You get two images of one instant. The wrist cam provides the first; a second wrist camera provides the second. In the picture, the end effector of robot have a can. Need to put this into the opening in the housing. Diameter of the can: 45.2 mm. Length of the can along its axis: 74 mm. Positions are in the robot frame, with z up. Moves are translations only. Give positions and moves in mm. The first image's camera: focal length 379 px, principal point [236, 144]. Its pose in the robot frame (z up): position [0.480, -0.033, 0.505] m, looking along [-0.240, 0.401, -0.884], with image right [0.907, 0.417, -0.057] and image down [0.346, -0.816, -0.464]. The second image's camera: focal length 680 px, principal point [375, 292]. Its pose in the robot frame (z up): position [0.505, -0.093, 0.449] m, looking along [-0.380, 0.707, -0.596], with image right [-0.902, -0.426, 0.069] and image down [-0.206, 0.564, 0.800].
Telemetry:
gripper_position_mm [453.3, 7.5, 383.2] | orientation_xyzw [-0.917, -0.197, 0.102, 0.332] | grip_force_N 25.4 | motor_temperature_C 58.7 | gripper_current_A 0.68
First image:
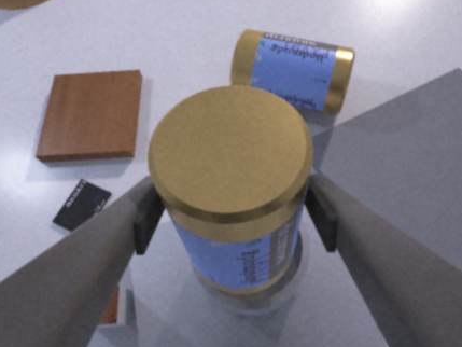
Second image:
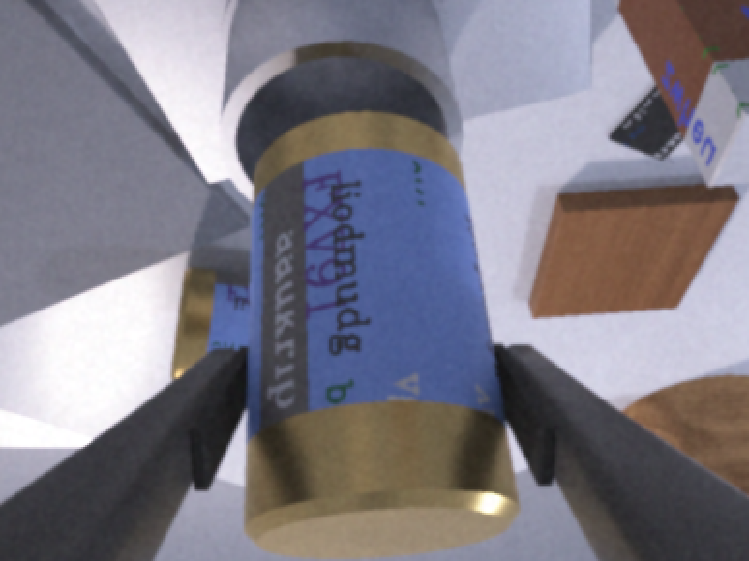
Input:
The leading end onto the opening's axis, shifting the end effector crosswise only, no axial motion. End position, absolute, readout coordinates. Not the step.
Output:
[455.6, 9.7, 383.2]
